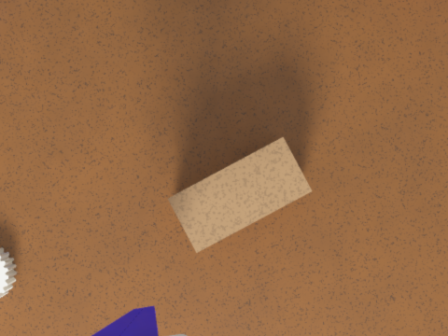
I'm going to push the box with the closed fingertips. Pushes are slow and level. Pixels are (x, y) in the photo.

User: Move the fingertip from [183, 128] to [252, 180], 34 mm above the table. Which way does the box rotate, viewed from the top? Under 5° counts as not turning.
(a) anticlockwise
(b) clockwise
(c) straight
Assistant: b
